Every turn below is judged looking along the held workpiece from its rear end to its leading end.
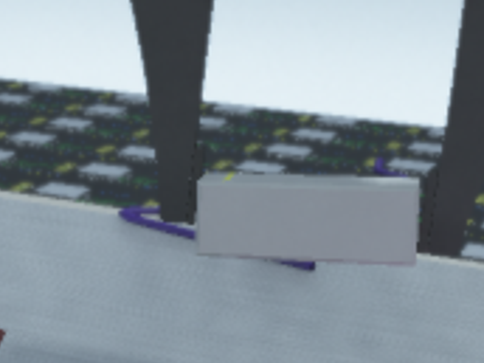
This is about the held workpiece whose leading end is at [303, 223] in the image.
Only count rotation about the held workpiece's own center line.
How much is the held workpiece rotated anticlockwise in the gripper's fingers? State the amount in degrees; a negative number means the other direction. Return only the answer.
-5
